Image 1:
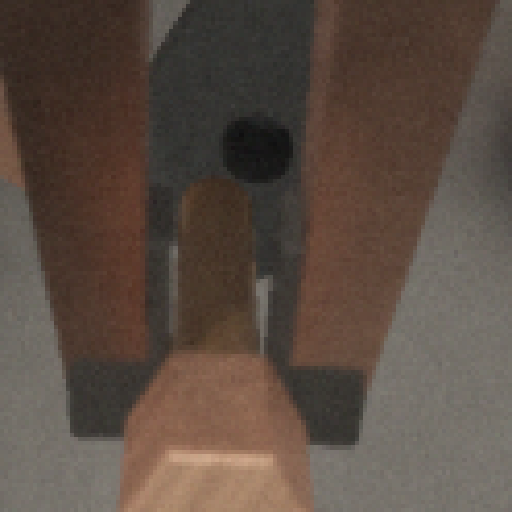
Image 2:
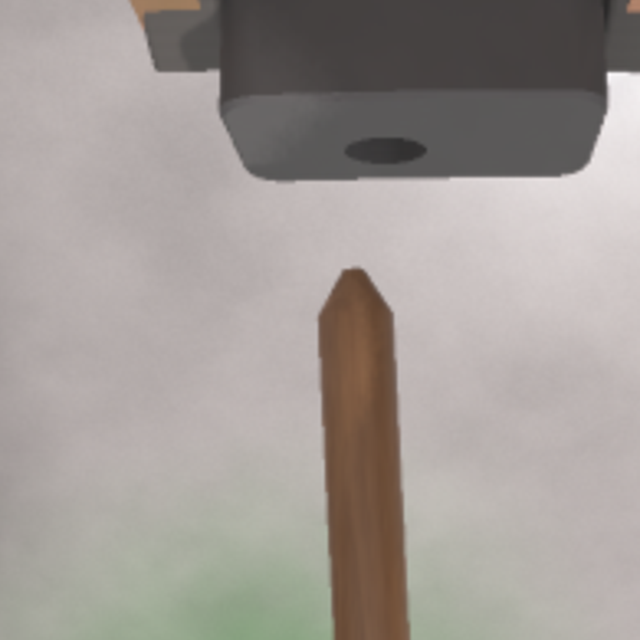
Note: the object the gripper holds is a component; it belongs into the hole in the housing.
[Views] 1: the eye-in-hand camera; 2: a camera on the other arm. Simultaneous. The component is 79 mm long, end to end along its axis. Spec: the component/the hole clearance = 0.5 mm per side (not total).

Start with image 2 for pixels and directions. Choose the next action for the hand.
Swing the component's back end 2 deg left and 5 deg to the near side, pivoting on its tip. Move the component 3.7 mm right and 2.1 mm to the far side. Then guide it straight in.
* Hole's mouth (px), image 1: (257, 149)
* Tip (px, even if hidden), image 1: (215, 196)
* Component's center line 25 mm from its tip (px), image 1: (215, 273)
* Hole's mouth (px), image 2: (385, 151)
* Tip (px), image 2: (353, 269)
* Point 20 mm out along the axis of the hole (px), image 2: (386, 322)
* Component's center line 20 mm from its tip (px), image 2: (362, 452)
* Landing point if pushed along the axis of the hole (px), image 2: (353, 145)
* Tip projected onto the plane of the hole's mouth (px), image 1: (226, 161)

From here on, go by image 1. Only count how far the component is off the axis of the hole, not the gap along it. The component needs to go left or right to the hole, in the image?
Right

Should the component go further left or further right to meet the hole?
right
